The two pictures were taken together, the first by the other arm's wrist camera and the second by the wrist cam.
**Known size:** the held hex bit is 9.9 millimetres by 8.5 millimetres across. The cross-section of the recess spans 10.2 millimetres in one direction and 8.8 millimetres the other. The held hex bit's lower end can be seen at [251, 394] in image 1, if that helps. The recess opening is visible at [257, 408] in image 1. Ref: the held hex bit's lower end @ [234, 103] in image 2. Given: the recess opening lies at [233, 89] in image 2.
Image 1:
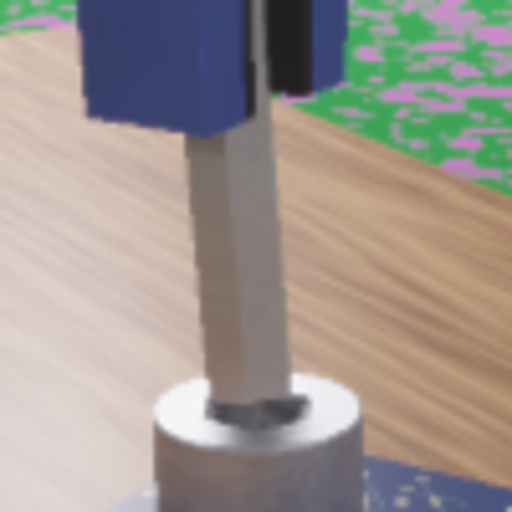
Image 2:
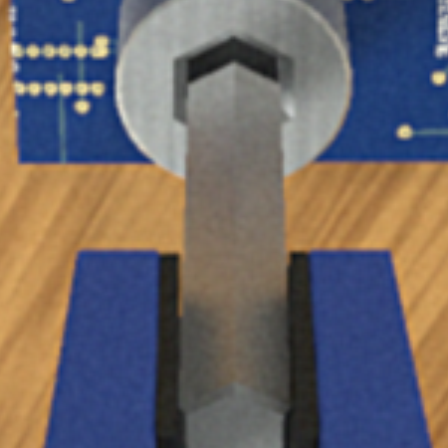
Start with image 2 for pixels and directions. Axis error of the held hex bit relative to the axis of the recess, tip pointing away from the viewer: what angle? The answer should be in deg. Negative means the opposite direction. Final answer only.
-5
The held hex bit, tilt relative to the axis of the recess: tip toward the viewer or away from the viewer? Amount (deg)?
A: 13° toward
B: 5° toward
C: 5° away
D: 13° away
B
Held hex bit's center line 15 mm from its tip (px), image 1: [239, 254]
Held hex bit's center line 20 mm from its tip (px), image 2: [234, 235]
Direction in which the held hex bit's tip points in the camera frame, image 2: [0.01, -0.54, 0.84]
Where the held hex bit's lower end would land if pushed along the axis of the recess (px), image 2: [234, 96]
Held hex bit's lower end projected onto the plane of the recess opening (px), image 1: [251, 406]
